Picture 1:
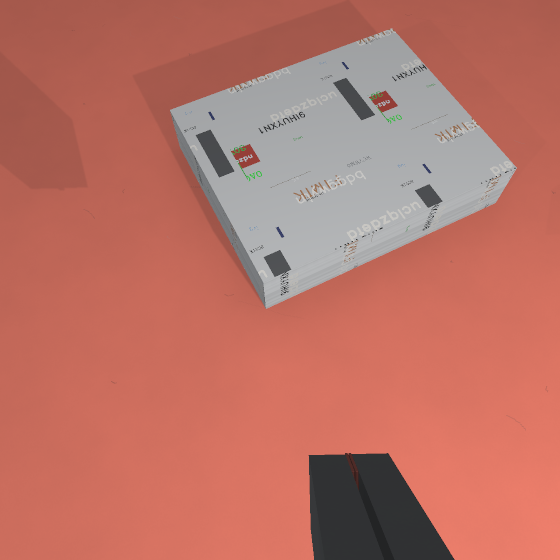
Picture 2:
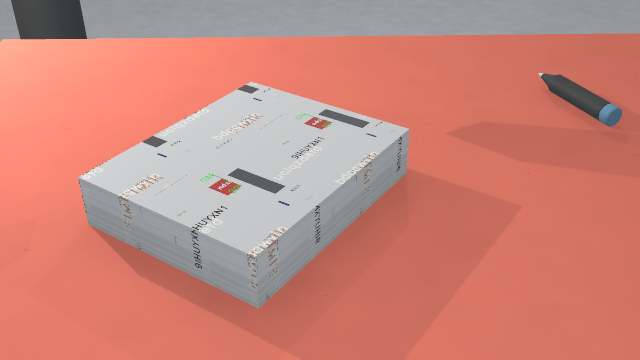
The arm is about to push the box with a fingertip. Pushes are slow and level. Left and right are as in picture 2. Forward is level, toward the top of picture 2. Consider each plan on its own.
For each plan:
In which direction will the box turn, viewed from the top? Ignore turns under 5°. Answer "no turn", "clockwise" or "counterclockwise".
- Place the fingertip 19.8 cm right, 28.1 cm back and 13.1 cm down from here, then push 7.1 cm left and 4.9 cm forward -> no turn
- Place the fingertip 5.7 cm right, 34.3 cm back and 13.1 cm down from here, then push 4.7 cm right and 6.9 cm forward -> counterclockwise
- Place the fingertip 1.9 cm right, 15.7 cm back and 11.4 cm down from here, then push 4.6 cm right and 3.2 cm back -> no turn
